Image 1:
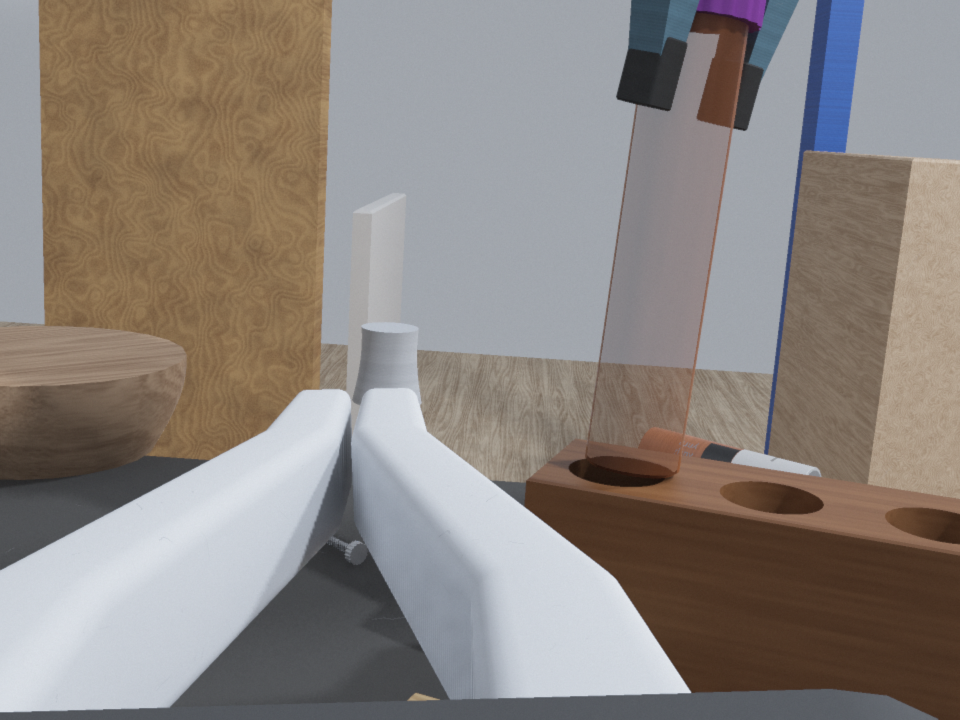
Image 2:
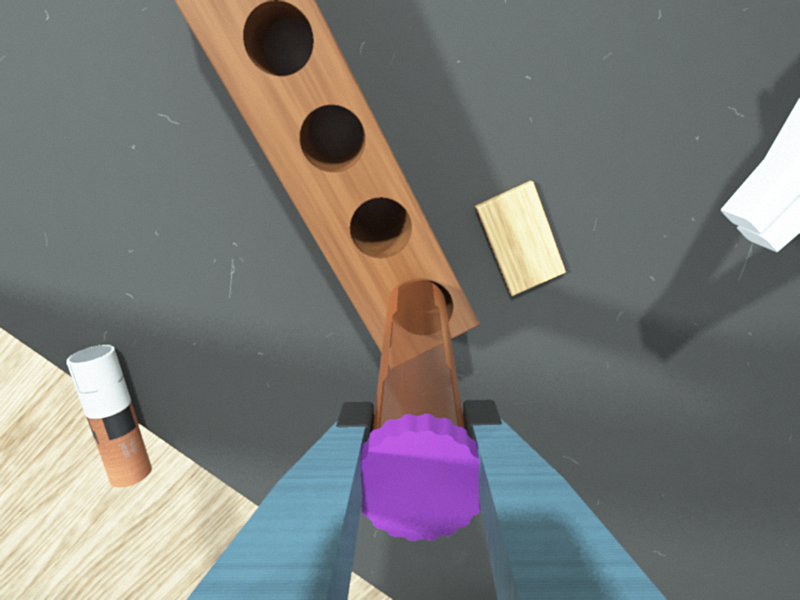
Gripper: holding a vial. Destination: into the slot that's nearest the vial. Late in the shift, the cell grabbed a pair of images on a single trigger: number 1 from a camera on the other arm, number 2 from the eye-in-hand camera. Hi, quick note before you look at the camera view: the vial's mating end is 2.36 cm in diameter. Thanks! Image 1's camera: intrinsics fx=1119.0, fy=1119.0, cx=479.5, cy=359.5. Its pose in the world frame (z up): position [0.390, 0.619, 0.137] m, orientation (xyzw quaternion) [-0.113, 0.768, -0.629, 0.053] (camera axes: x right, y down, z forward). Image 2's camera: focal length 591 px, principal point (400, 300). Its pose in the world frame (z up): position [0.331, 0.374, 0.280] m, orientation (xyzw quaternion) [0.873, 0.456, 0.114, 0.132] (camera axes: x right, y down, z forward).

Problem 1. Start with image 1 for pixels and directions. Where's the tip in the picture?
(631, 466)
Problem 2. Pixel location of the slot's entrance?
(616, 471)
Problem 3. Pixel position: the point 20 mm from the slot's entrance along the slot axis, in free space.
(623, 393)
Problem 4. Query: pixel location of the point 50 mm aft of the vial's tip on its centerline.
(661, 267)
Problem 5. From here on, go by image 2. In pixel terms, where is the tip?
(416, 305)
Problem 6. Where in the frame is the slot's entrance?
(424, 308)
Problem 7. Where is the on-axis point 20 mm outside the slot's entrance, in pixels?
(430, 326)
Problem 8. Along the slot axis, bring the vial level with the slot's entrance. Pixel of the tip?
(415, 304)
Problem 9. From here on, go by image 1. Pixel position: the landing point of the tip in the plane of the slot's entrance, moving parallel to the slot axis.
(630, 471)
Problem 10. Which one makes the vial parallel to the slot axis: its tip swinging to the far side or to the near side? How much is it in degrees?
Far side, 5°
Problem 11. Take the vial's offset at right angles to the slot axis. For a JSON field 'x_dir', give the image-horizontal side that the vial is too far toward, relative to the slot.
right
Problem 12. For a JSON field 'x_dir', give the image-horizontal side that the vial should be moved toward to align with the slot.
left
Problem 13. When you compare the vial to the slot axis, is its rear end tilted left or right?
Right
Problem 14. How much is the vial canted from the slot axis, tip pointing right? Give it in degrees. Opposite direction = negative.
-3
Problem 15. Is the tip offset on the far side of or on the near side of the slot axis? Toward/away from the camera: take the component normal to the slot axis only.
Far side
